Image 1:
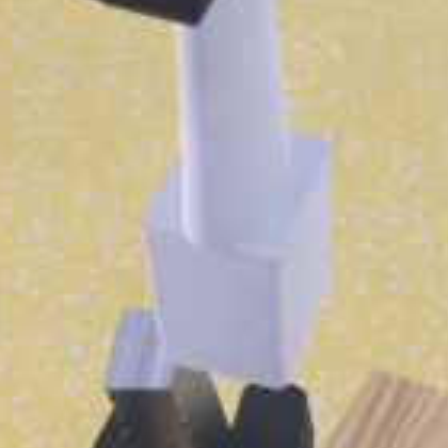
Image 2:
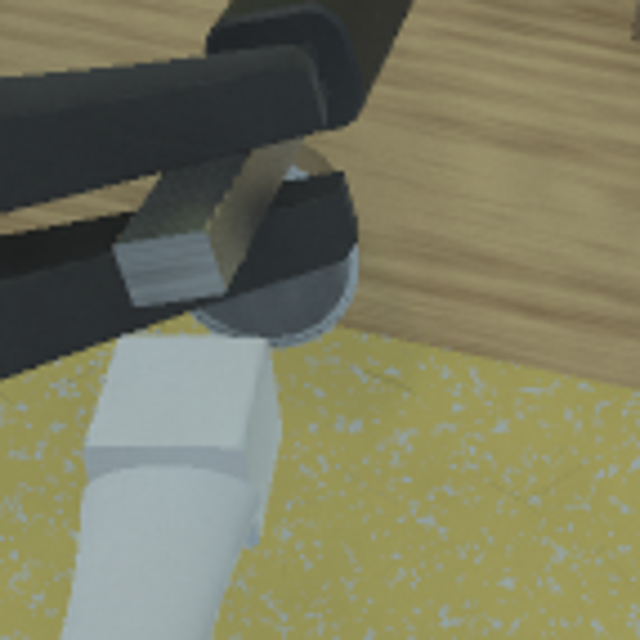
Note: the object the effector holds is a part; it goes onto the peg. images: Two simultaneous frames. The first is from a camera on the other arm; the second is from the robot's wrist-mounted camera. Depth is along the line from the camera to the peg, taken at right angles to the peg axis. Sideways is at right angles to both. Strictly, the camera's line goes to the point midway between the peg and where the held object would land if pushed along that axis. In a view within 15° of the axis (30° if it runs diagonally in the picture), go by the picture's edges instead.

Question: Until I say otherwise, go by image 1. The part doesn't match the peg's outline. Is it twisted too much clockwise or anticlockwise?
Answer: clockwise

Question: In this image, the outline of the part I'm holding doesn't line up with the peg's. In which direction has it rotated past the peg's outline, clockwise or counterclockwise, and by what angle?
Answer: Clockwise, 11°.

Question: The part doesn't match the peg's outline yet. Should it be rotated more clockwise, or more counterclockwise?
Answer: It should be rotated more counterclockwise.

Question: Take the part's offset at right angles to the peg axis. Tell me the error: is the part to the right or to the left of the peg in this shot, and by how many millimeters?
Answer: To the right, 8.1 millimeters

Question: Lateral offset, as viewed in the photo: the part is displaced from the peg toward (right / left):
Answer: Right

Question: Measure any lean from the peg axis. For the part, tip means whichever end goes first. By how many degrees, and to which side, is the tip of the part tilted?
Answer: 9° to the left
